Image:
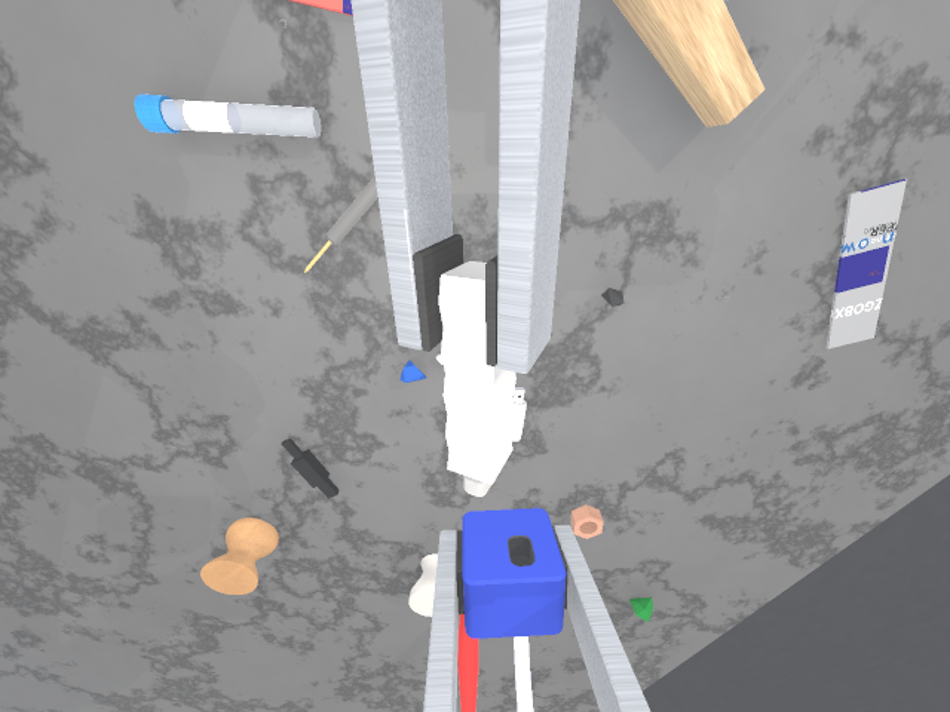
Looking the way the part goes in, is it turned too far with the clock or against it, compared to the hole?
With it

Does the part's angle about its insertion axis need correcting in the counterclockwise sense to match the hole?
Yes.

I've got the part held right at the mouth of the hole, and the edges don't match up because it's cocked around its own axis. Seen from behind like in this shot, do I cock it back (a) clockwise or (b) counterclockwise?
b

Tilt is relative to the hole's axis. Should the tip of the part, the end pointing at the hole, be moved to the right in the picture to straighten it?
Yes

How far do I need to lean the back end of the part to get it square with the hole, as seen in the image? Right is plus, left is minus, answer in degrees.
-2°

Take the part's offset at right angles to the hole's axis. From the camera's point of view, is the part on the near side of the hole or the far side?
The near side.

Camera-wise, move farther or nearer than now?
Farther

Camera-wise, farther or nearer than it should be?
Nearer

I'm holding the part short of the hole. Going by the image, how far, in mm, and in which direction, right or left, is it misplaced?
8 mm, left

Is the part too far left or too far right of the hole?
left

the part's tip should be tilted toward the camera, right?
yes
